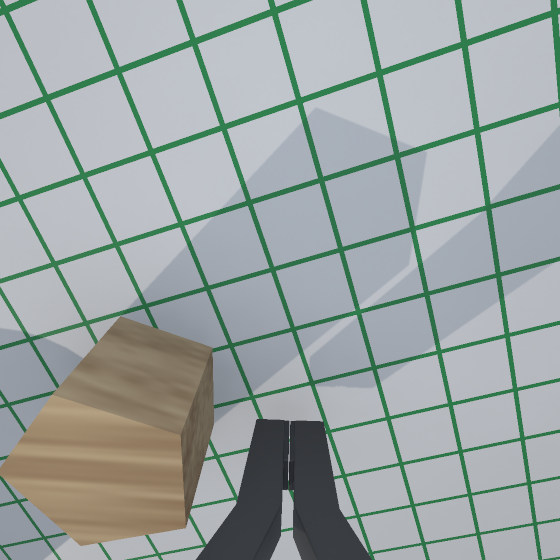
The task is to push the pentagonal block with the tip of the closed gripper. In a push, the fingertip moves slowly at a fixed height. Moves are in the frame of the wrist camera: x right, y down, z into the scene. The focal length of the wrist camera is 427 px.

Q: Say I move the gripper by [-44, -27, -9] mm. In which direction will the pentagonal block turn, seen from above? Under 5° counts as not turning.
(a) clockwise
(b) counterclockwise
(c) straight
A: b

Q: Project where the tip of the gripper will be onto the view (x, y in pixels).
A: [131, 348]

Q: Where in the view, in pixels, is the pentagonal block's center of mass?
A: [129, 424]

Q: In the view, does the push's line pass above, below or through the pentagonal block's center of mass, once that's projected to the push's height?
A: Above it
